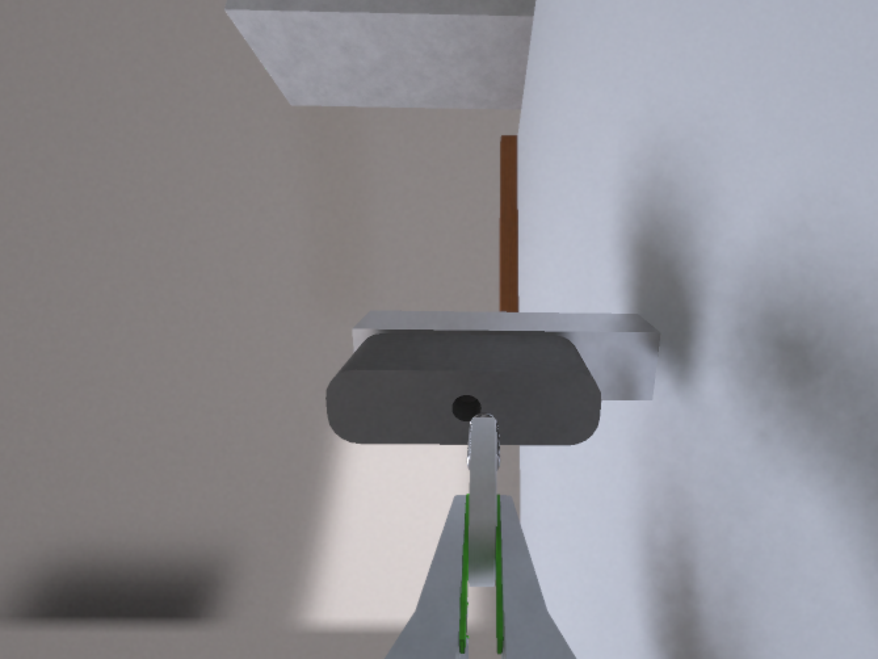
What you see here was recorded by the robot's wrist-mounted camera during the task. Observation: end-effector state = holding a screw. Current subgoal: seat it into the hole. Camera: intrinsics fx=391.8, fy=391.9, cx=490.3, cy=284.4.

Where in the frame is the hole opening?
(466, 408)
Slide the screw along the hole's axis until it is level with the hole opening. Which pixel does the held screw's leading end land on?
(484, 406)
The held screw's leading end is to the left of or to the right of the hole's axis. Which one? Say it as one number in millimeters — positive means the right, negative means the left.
6
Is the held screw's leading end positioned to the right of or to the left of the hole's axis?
Right
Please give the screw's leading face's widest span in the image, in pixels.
28 px
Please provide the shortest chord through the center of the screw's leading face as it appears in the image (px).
26 px
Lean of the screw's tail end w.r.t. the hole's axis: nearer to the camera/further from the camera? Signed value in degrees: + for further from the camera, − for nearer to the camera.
-1.4
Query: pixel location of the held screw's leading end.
(484, 425)
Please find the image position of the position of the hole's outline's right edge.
(481, 409)
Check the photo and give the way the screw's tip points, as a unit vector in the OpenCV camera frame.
[-0.01, -0.21, 0.98]
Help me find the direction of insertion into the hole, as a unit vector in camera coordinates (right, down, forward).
[-0.01, -0.23, 0.97]
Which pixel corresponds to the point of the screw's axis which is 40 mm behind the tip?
(482, 519)
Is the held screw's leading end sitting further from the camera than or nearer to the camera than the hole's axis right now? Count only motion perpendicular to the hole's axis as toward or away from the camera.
Nearer
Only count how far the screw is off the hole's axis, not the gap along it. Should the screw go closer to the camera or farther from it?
Farther
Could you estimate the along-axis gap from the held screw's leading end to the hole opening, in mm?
12 mm
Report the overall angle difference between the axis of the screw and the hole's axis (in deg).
1.4 degrees
